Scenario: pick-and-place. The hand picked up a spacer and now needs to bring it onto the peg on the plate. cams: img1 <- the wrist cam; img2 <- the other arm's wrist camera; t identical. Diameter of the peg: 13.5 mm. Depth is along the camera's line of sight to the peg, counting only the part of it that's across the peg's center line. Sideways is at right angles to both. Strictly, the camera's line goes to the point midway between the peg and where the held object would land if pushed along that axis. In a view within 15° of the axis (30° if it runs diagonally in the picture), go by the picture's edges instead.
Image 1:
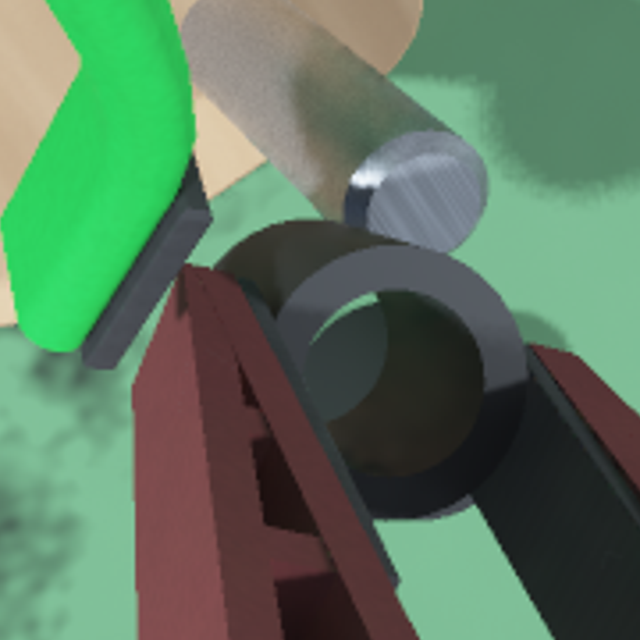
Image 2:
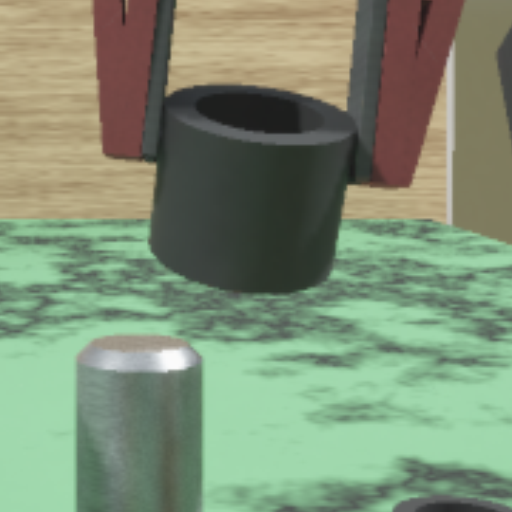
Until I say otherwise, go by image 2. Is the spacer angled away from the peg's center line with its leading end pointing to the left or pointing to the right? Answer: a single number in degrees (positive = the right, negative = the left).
-7

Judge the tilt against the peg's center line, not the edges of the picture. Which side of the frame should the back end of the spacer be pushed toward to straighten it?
Left

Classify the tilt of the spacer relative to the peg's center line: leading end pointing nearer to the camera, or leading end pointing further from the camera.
further

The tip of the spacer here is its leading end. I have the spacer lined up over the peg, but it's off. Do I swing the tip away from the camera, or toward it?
Toward the camera.

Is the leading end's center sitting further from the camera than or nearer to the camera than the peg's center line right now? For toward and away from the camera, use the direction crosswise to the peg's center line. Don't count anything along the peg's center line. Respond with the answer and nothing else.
further

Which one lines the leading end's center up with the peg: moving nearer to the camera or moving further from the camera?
nearer

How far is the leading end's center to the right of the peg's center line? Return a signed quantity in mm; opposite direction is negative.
11

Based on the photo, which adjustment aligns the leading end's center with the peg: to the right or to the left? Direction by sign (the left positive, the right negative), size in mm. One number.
11
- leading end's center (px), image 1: x=306, y=341
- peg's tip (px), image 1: x=424, y=208
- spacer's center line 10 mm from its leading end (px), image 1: x=355, y=365
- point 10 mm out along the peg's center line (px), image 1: x=480, y=259
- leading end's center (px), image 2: x=239, y=254
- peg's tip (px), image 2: x=138, y=342
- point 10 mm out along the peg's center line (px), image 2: x=138, y=248
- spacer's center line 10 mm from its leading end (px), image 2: x=250, y=172
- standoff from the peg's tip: 8 mm
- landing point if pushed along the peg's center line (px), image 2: x=239, y=326
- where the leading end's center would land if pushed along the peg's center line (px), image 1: x=268, y=296
